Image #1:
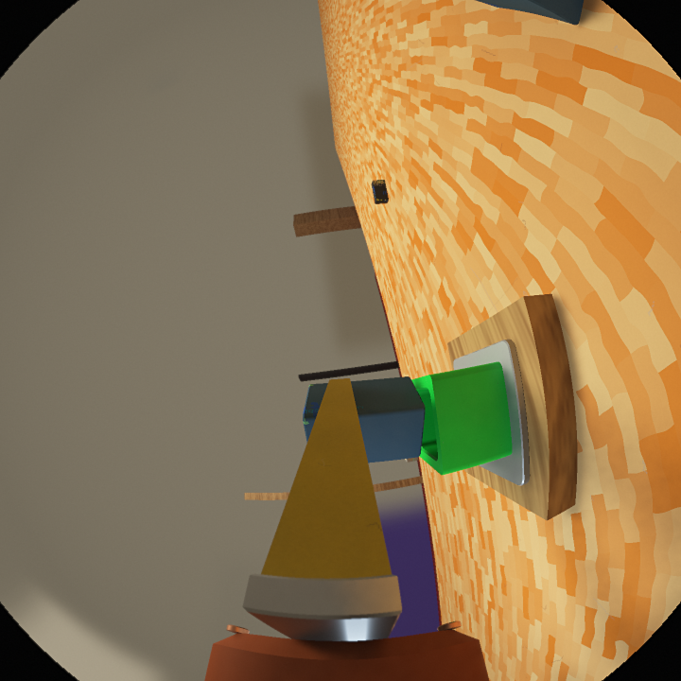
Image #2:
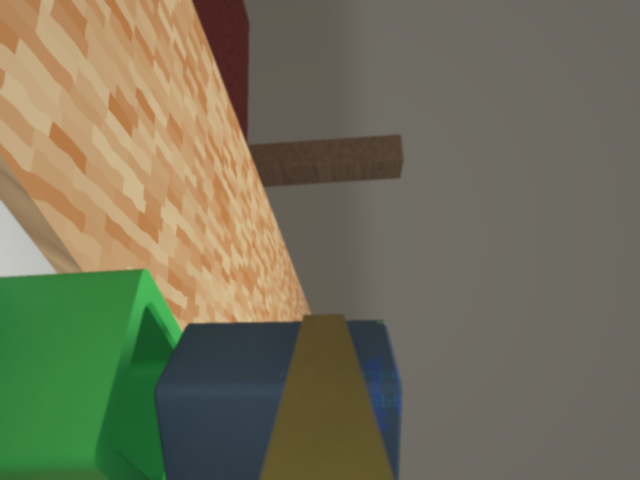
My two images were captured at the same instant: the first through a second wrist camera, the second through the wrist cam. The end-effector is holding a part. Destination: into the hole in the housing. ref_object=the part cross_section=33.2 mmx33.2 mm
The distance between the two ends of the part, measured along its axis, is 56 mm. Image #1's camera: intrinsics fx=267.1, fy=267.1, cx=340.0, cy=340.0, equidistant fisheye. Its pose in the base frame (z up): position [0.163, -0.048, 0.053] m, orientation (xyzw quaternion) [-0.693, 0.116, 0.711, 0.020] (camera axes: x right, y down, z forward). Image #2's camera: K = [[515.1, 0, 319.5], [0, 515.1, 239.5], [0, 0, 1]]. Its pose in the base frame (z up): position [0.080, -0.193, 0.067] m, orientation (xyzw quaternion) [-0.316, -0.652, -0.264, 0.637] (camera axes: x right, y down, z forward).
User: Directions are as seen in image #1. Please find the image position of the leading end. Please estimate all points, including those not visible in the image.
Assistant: [415, 415]
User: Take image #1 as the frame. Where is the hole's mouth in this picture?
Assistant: [424, 422]
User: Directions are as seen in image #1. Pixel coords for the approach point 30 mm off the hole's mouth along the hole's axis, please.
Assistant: [369, 431]
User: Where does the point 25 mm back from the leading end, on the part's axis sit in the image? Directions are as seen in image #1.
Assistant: [368, 420]
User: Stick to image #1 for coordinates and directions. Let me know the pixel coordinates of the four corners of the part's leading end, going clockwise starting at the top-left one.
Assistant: [409, 376], [425, 406], [420, 456], [407, 422]
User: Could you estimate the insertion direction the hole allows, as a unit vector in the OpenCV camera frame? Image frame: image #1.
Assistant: [0.99, -0.14, -0.01]
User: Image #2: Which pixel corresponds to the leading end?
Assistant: [178, 405]
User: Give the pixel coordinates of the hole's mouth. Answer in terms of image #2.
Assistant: [156, 396]
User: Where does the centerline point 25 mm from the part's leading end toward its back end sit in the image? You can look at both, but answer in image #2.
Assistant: [274, 404]
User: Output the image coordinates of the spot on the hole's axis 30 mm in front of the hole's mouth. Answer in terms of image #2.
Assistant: [272, 390]
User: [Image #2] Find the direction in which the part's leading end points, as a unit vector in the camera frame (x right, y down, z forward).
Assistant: [-1.00, 0.02, 0.00]
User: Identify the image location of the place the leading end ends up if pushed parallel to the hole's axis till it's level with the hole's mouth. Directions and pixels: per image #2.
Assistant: [161, 406]
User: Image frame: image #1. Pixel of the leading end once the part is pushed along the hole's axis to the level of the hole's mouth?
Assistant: [423, 414]
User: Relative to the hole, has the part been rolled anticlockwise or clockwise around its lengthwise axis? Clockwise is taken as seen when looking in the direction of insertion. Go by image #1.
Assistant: Clockwise
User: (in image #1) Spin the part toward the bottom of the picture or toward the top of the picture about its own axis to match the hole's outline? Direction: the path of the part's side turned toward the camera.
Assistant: Up
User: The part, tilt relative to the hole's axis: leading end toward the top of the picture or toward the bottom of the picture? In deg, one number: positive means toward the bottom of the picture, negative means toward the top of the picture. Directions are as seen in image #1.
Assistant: +3
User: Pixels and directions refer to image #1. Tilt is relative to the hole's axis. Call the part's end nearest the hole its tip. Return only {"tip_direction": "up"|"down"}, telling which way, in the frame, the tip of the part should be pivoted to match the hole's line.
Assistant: {"tip_direction": "up"}
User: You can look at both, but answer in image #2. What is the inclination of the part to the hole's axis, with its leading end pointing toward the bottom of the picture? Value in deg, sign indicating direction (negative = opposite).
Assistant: -1
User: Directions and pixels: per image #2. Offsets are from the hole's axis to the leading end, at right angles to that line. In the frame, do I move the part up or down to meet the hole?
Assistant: up
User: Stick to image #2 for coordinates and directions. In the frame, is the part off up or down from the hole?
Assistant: down
